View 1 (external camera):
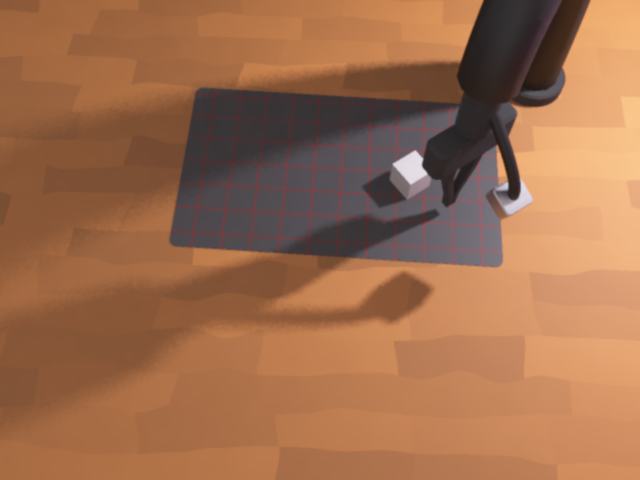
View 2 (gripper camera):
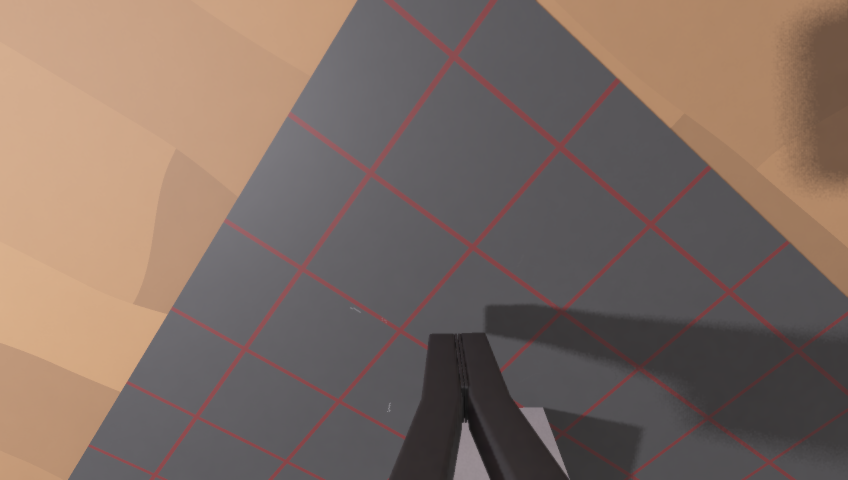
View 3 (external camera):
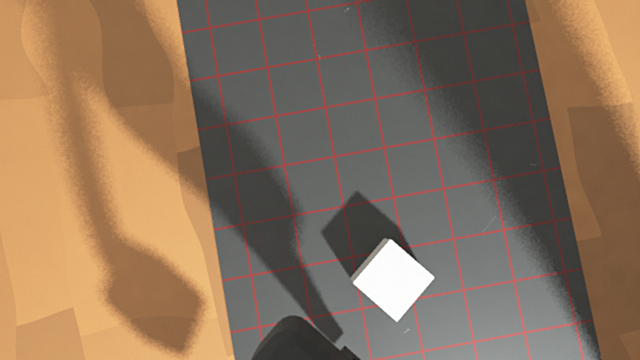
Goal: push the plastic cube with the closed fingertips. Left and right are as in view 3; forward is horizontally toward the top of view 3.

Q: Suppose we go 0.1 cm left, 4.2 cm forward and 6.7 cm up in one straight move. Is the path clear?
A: Yes.
